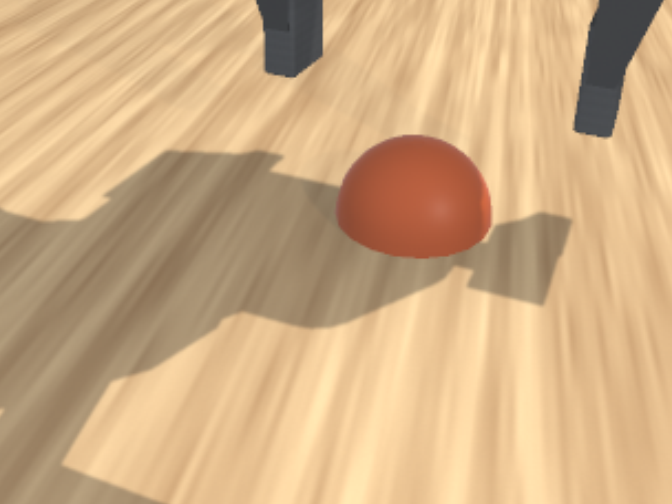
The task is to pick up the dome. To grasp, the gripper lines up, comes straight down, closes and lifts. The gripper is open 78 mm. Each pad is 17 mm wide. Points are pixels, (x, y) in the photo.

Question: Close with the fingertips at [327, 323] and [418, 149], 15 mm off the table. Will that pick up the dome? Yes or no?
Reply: No
